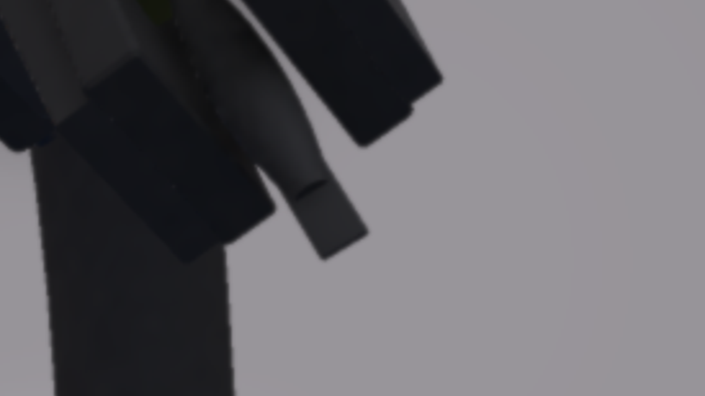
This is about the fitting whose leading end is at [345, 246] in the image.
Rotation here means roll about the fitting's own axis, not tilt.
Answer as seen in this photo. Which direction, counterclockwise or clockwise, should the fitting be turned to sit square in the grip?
counterclockwise
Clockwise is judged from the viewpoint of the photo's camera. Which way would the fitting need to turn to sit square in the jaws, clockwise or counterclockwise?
counterclockwise
